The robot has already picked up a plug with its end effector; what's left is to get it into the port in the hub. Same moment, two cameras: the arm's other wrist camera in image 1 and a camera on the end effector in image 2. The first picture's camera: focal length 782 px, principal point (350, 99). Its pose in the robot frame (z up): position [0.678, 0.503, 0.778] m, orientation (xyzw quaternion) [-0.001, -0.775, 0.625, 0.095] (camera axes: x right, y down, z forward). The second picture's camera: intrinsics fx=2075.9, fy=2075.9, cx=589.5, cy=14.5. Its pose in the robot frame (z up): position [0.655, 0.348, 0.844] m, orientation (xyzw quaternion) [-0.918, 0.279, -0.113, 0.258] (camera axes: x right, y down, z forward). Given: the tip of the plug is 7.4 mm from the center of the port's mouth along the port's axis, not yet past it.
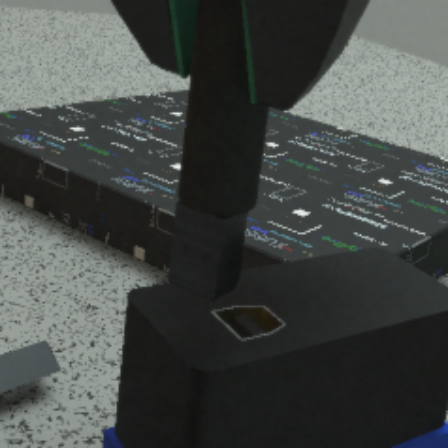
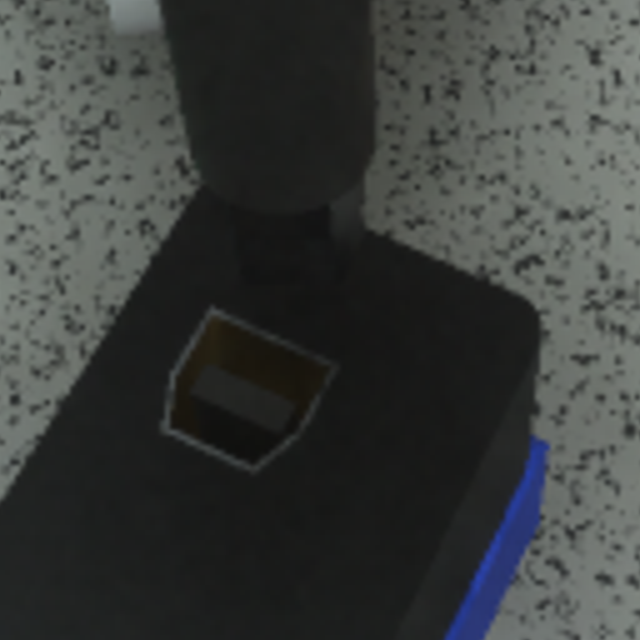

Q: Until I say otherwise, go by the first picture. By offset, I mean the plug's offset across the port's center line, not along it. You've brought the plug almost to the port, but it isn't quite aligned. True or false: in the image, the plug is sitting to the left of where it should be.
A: True

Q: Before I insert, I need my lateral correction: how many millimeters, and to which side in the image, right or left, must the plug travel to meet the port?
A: 6.8 mm, right

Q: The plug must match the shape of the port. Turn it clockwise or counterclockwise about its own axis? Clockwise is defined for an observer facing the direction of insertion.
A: clockwise

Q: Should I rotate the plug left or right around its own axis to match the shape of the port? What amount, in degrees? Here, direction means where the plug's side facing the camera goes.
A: 24 degrees left

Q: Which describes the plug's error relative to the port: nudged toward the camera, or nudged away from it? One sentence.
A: It's nudged toward the camera.

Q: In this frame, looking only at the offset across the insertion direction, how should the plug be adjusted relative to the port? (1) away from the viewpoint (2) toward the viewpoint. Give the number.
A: 1

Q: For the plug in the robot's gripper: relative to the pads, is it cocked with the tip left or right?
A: right
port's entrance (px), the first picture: (250, 320)
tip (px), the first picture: (207, 283)
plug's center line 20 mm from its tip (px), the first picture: (223, 146)
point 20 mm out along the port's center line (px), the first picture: (267, 192)
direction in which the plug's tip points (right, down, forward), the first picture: [-0.15, 0.97, 0.20]
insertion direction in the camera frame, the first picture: [-0.15, 0.97, 0.20]
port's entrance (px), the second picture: (242, 393)
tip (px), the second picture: (296, 233)
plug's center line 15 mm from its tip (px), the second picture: (281, 111)
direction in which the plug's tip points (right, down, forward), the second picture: [-0.06, 0.54, 0.84]
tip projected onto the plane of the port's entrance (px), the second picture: (302, 284)
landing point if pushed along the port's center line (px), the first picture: (201, 331)

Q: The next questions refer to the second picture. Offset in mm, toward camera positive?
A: -6.6 mm

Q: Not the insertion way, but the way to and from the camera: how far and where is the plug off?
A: 6.6 mm too far from the camera
